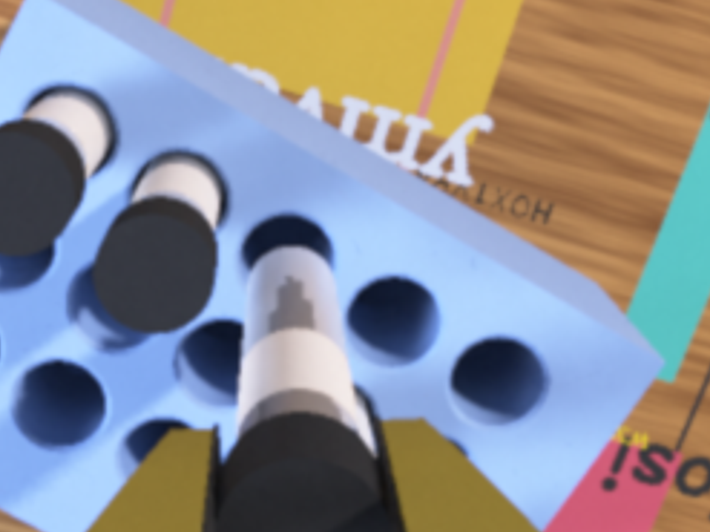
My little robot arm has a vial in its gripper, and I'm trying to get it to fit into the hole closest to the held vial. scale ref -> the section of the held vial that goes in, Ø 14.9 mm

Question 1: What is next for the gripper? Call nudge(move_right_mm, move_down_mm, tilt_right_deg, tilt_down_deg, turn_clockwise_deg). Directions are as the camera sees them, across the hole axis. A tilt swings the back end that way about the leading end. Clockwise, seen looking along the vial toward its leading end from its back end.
nudge(-0.4, 0.9, 0, 0, 0)
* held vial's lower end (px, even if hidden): (291, 288)
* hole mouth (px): (287, 262)
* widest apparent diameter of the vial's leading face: 79 px
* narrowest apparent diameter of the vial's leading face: 76 px
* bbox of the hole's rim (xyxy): [239, 215, 335, 308]
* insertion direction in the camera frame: [0.04, -0.33, 0.94]
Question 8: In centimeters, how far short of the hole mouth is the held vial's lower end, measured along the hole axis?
Can't tell exactly when looking along the axis: about 0.00 to 2.50 cm. A side view would help.
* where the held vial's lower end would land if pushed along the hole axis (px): (289, 257)
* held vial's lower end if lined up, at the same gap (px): (288, 293)
